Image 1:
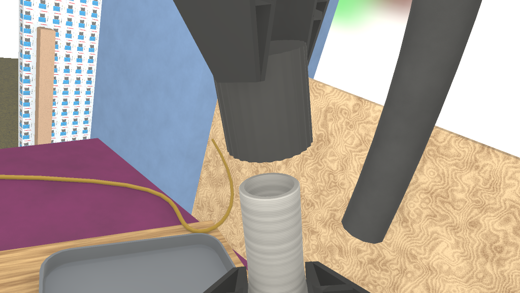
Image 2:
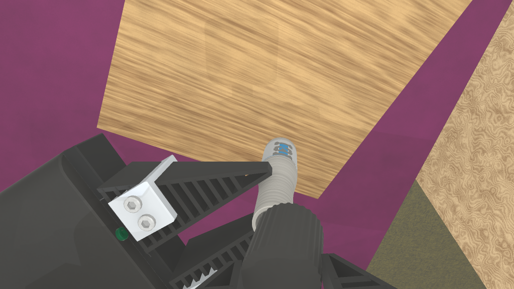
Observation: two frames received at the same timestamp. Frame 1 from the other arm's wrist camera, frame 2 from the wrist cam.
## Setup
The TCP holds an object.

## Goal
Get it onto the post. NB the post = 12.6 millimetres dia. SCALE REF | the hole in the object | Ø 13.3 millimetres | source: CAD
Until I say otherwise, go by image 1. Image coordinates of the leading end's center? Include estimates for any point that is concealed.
[269, 142]

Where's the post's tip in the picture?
[269, 184]

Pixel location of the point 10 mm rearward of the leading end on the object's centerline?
[263, 97]

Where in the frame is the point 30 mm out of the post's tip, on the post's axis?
[256, 30]

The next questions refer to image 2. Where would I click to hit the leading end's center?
[290, 232]

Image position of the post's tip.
[272, 224]

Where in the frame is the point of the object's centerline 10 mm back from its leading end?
[285, 254]

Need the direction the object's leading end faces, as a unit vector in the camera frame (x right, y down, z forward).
[0.21, -0.30, 0.93]

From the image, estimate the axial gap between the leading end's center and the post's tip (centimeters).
0.72

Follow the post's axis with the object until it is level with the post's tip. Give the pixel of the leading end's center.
[290, 219]

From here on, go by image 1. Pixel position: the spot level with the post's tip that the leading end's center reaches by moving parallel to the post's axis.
[271, 173]

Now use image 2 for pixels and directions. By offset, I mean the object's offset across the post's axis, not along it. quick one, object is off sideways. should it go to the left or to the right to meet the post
to the left

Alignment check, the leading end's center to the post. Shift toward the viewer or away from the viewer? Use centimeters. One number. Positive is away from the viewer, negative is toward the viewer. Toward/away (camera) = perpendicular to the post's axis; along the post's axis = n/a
0.25

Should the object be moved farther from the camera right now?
Yes

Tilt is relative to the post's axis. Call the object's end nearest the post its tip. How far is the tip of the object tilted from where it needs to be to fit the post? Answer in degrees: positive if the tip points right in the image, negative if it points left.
+6°

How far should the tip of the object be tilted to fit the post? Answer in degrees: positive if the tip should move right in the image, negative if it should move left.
-6°
